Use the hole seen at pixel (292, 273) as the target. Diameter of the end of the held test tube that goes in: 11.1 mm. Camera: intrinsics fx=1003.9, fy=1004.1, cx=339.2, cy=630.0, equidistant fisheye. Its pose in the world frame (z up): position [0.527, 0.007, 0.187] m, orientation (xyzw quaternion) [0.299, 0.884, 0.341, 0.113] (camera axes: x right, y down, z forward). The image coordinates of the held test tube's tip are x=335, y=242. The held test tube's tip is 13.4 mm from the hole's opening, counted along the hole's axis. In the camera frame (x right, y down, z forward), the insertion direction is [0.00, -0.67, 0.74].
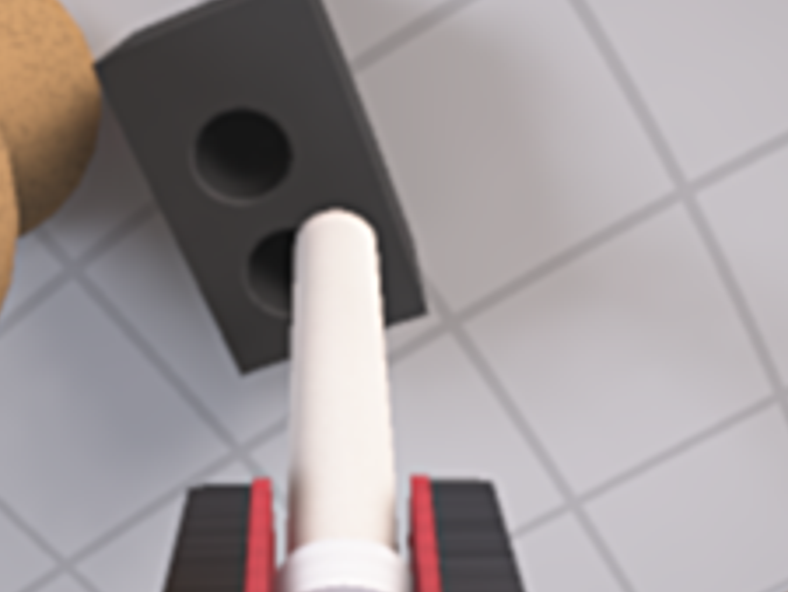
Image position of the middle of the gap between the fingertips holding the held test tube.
x=341, y=509
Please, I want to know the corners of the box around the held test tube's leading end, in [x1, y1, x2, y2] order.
[300, 212, 370, 272]
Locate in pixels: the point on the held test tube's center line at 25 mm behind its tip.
x=337, y=340
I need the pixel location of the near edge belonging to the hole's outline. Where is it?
x=294, y=230
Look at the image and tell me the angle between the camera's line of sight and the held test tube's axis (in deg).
29.1°
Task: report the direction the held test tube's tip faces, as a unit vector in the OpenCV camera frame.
[-0.01, -0.78, 0.63]
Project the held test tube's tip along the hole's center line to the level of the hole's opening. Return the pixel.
x=335, y=213
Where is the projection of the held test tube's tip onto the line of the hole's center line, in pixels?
x=288, y=306
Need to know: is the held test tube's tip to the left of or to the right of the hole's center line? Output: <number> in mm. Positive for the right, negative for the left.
+6.3
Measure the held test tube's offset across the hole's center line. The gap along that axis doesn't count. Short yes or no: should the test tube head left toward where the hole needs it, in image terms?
Yes
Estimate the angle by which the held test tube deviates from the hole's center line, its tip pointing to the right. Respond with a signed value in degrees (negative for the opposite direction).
-1.1
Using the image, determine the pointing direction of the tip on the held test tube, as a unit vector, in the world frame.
[-0.09, -0.13, -0.99]
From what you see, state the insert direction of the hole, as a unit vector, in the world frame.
[0.00, 0.00, -1.00]
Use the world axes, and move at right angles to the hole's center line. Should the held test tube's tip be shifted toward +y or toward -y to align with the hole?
+y
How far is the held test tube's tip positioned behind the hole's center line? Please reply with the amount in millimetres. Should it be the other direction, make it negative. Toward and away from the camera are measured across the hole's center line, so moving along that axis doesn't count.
-10.5
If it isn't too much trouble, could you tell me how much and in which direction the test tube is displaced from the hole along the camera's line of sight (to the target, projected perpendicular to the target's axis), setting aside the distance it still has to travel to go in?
10.5 mm toward the camera
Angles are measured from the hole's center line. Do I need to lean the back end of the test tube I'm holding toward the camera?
Yes.
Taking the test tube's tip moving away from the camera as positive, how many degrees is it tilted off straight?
-9.0°
